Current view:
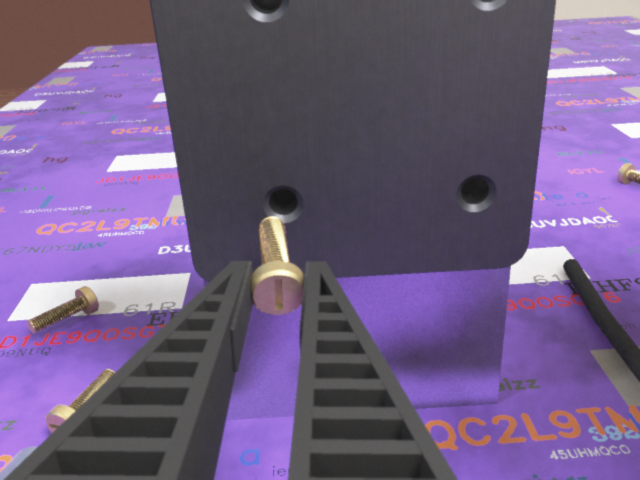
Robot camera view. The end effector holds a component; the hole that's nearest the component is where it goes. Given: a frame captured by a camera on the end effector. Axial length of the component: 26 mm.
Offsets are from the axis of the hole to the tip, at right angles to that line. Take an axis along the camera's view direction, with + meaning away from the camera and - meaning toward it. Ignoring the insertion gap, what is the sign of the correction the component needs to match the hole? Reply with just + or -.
-

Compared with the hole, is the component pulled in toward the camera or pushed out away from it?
Pushed out

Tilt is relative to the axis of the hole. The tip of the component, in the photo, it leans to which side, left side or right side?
left

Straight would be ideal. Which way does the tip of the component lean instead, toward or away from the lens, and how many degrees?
Toward the lens, 6°

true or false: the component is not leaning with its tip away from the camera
true

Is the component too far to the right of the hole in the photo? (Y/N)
N

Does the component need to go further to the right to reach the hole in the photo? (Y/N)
Y
